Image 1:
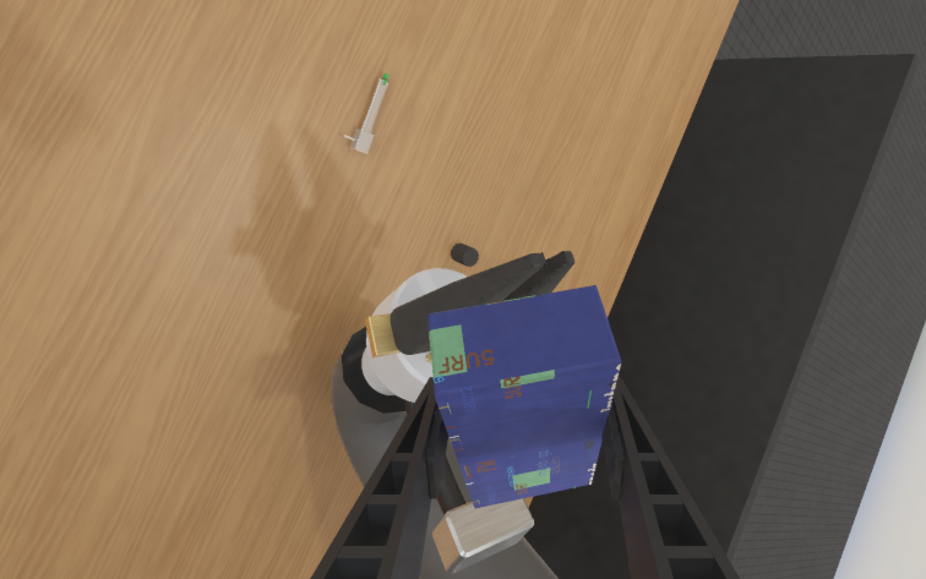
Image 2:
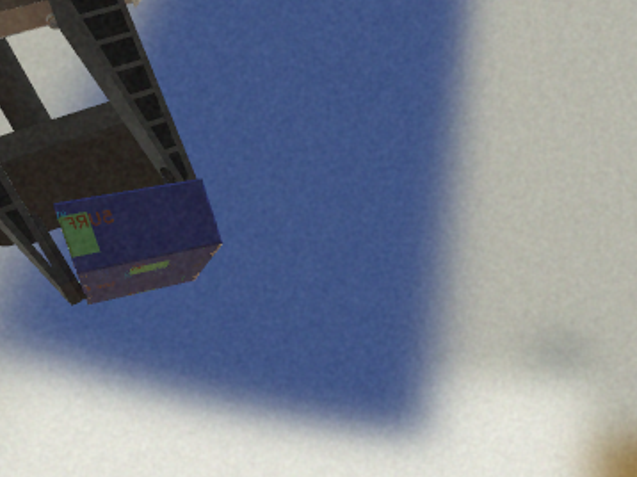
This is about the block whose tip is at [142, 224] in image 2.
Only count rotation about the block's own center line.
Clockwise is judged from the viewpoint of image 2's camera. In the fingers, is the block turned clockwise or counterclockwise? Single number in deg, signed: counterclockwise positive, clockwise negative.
-11
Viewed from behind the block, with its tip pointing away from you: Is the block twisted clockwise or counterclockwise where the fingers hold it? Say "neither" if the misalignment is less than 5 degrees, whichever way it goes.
Counterclockwise
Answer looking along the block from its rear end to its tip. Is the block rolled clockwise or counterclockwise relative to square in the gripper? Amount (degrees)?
Counterclockwise, 11 degrees
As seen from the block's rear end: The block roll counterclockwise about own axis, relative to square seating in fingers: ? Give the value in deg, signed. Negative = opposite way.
11
